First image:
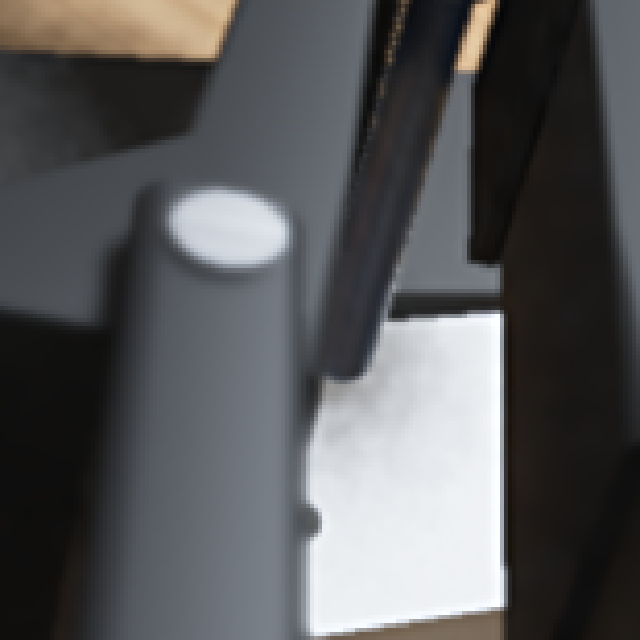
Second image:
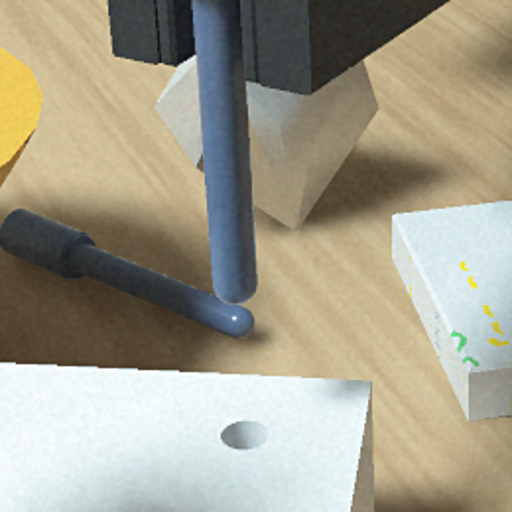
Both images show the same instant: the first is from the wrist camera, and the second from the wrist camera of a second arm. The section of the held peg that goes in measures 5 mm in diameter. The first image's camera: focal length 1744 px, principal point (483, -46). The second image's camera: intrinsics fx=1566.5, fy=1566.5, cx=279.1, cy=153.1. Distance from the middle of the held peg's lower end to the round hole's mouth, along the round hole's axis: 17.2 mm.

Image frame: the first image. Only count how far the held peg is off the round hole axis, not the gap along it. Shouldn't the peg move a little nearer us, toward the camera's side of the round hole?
No
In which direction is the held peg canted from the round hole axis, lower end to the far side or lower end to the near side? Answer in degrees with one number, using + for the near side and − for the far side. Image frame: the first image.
0
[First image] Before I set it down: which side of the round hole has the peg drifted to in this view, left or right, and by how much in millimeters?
Right, 1 millimeter
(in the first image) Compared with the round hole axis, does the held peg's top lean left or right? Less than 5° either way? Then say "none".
none
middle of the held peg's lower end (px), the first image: (338, 375)
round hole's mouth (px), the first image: (291, 519)
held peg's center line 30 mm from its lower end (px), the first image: (423, 64)
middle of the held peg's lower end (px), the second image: (236, 301)
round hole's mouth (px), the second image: (244, 435)
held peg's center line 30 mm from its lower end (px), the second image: (219, 48)
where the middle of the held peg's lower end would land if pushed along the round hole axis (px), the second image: (244, 429)
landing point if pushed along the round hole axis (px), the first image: (296, 527)
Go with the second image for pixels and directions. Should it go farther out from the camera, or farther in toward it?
Farther in toward the camera, 1 mm.
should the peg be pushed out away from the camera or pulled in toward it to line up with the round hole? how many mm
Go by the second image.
pulled in toward the camera, 1 mm
